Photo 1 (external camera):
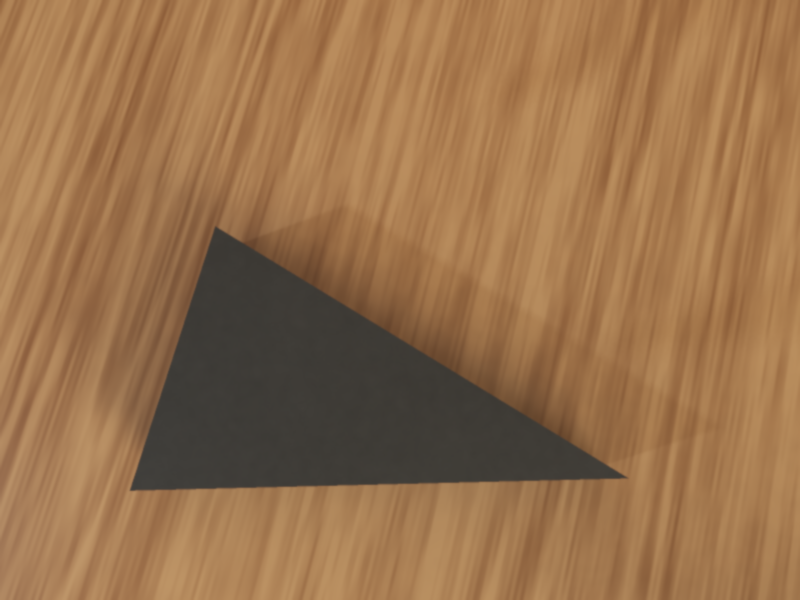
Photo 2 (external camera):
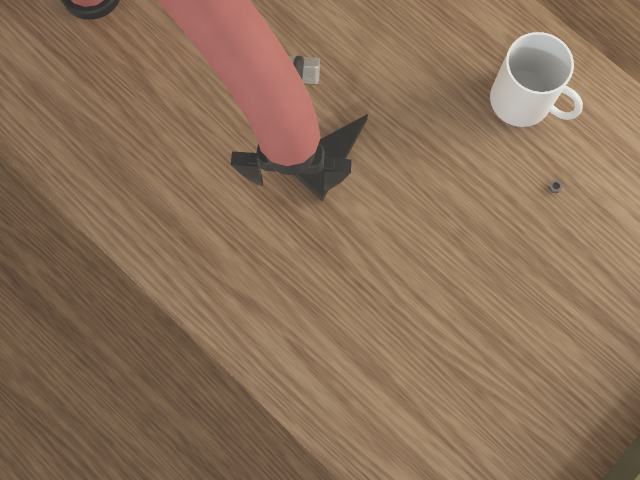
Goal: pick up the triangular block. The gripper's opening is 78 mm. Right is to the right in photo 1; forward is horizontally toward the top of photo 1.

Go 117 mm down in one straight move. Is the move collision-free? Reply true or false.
false
